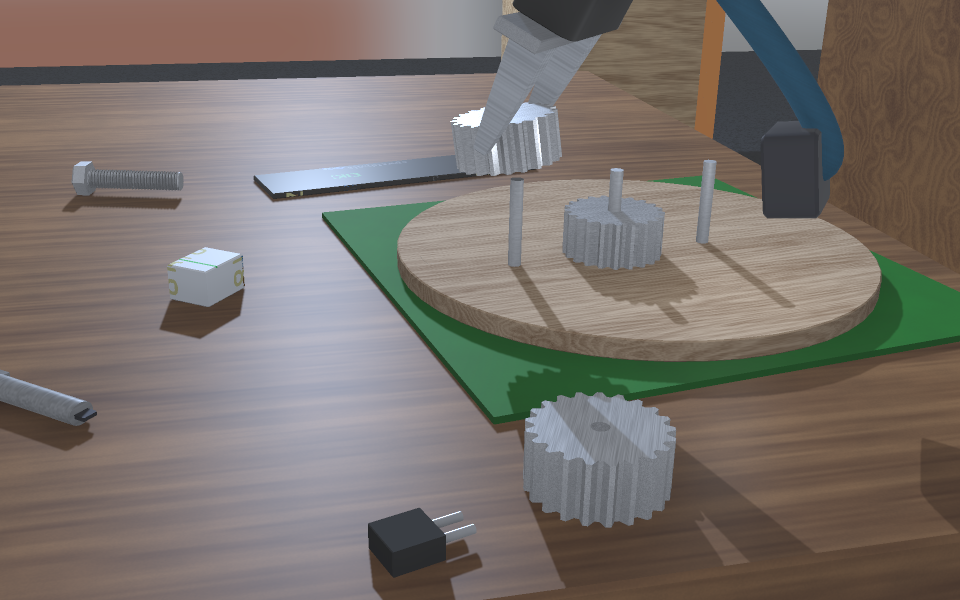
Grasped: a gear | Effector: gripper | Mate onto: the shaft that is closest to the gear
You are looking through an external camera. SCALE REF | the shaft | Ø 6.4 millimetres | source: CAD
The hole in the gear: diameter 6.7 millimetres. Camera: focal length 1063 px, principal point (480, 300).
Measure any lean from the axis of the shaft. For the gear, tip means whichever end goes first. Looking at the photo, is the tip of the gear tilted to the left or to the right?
To the right.
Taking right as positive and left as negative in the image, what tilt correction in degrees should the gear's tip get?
-8°
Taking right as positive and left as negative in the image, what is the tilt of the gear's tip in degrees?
8°
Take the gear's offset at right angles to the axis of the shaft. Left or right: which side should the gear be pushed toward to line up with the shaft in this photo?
right
